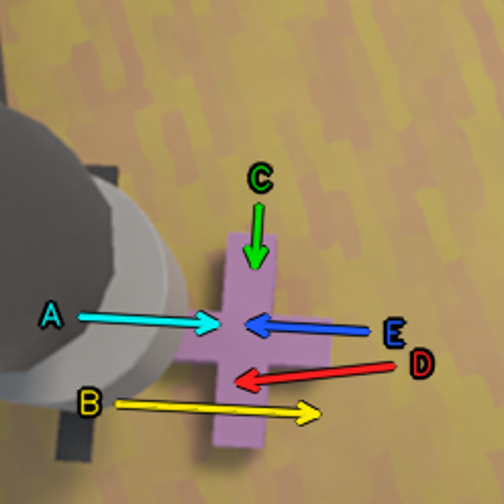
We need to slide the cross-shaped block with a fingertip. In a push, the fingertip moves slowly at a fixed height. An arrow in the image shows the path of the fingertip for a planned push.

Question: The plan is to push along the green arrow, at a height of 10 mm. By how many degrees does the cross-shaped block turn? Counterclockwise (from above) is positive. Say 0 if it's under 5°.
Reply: 0
